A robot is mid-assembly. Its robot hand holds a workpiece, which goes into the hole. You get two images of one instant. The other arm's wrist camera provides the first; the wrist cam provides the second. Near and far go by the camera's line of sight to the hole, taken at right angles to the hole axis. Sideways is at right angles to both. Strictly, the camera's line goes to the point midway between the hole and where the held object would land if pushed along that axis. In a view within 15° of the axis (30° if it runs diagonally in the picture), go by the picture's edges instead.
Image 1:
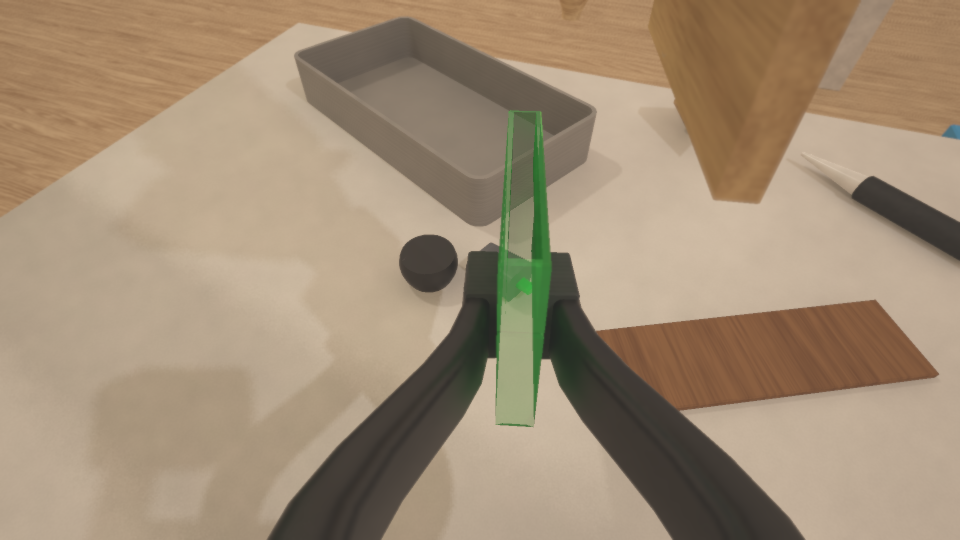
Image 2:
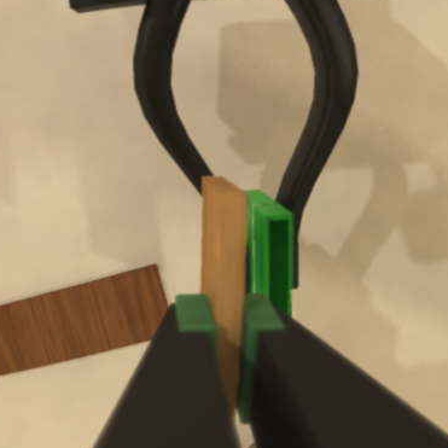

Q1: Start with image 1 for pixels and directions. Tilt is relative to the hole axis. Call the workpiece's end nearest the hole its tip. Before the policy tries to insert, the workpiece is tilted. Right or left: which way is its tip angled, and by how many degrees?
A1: Left, 2 degrees
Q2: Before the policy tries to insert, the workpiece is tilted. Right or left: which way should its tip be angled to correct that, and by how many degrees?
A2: Right, 2 degrees
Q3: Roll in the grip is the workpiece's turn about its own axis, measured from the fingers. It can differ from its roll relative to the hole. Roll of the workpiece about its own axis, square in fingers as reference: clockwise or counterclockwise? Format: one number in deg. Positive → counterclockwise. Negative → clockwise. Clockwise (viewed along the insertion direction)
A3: 0
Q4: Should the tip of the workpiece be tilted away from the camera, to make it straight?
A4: No
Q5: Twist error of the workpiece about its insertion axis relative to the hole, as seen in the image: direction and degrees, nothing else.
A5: clockwise 4°
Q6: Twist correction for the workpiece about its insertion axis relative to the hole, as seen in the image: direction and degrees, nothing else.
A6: counterclockwise 4°
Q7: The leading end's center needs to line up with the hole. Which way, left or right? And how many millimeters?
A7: Left, 25.3 mm
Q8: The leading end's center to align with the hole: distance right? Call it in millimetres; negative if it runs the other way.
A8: -25.3
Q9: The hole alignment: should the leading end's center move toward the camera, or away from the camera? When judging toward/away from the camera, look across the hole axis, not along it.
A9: Away
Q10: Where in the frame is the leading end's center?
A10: [685, 89]
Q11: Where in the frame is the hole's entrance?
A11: [524, 168]
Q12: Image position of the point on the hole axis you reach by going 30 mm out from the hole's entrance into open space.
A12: [533, 7]
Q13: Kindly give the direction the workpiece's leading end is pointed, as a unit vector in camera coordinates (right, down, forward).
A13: [-0.01, 0.73, 0.68]
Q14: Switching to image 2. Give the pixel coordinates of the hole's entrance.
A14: [278, 320]
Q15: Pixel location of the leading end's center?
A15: [209, 302]
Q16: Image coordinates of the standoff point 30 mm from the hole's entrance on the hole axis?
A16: [306, 368]
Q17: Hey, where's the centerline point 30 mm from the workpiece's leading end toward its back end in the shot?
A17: [222, 354]
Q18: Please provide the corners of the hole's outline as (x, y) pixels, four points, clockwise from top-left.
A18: [269, 220], [288, 219], [284, 405], [267, 407]
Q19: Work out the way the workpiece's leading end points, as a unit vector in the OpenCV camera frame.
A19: [0.03, -0.20, 0.98]
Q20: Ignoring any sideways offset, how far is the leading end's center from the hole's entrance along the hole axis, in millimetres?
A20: 22.5 mm
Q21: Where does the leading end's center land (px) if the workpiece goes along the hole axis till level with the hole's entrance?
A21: [200, 273]
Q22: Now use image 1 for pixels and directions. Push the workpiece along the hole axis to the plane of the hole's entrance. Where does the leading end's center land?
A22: [652, 215]
